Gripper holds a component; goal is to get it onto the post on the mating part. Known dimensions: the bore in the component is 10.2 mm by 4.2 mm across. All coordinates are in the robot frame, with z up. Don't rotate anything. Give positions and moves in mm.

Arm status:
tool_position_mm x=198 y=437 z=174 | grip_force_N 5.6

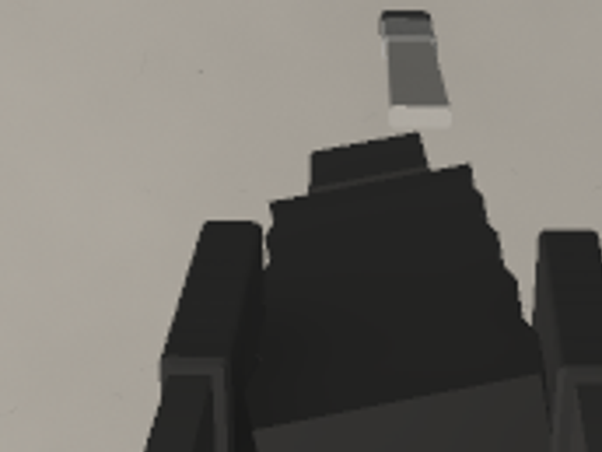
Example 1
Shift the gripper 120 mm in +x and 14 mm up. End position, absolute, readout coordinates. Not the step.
x=318 y=437 z=188
